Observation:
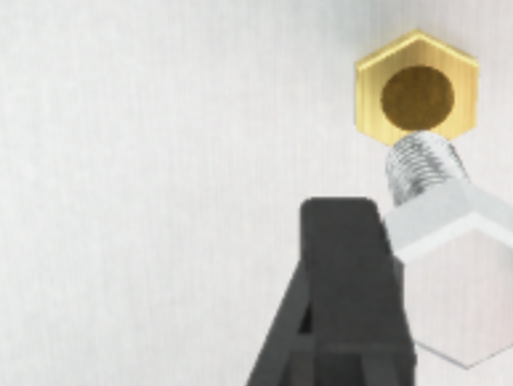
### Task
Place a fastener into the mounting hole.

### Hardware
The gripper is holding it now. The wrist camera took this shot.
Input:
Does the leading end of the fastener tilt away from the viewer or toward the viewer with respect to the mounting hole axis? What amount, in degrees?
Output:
6° away
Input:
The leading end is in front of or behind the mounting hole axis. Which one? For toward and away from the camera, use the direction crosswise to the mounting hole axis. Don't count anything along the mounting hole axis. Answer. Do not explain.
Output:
behind
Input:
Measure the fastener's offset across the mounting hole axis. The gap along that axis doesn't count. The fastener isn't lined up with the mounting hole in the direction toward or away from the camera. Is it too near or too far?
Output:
Too far
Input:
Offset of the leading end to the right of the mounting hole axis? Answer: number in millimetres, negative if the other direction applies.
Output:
-2
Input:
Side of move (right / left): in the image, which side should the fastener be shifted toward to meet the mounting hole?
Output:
Right
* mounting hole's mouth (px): (417, 99)
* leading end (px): (420, 164)
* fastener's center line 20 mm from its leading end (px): (448, 238)
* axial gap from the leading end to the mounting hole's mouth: 10 mm
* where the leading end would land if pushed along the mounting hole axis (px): (409, 126)
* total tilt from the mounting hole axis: 6°
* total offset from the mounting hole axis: 4 mm
